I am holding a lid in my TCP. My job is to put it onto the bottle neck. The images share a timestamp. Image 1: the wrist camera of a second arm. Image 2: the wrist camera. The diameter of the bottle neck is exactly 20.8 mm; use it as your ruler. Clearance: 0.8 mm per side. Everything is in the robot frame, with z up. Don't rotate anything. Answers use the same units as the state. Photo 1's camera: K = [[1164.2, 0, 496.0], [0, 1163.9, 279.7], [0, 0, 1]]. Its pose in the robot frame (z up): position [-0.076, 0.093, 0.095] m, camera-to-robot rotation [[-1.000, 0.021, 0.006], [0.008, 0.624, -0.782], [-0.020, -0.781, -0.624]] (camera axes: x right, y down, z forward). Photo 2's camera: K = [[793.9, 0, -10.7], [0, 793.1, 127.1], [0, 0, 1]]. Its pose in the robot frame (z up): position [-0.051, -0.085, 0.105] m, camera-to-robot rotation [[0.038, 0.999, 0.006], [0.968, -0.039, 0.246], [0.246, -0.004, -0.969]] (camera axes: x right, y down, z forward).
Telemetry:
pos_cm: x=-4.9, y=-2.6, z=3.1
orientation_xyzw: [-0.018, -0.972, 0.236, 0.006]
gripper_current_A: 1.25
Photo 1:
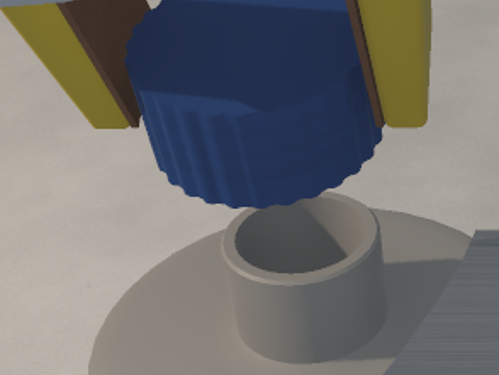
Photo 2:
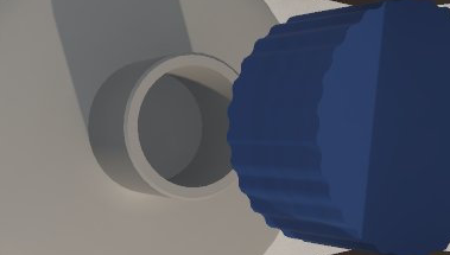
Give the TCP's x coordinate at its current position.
-4.9 cm
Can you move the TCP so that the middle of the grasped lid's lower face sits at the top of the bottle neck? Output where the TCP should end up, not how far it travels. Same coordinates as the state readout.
x=-4.9, y=-3.2, z=1.2
